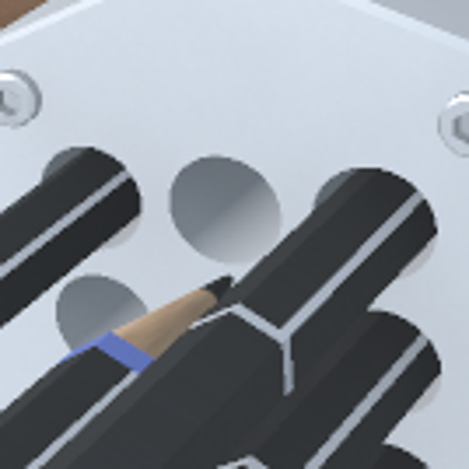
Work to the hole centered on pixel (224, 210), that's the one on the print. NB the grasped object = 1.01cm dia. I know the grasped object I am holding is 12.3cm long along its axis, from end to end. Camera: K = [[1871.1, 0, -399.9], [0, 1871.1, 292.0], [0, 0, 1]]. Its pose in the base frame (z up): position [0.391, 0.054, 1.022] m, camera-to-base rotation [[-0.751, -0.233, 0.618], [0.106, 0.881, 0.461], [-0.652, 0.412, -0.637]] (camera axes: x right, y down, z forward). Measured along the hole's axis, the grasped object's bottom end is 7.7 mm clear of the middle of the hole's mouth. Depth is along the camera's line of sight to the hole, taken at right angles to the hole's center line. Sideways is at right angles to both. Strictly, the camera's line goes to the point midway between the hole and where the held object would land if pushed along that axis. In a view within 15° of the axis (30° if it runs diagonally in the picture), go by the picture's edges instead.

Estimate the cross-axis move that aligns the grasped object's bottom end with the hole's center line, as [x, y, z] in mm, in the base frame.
[4.2, -3.4, 0.0]
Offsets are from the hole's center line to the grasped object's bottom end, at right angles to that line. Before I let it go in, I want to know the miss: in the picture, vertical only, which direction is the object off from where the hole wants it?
Down
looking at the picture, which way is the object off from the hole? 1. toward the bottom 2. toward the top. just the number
1
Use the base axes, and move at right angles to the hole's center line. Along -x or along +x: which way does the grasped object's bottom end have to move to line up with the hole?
+x
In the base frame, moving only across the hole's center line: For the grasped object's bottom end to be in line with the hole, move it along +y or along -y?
-y
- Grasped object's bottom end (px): [229, 279]
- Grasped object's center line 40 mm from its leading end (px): [29, 461]
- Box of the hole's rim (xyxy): [169, 156, 281, 264]
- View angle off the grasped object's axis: 34.9°
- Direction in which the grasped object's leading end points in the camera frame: [0.65, -0.40, 0.64]
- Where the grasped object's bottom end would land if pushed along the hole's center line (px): [262, 248]
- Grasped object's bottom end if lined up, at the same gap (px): [190, 240]
